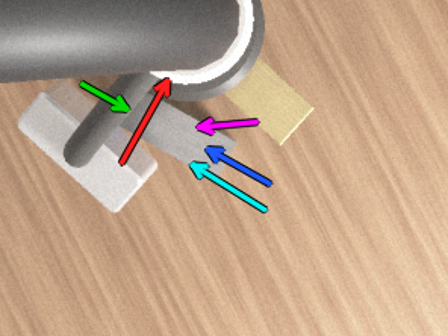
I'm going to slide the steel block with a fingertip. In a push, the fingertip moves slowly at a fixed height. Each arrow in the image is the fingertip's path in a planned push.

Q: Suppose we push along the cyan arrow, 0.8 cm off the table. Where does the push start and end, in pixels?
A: From (264, 209) to (192, 165)

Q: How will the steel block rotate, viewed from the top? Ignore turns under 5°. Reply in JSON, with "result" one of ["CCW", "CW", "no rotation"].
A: {"result": "CW"}
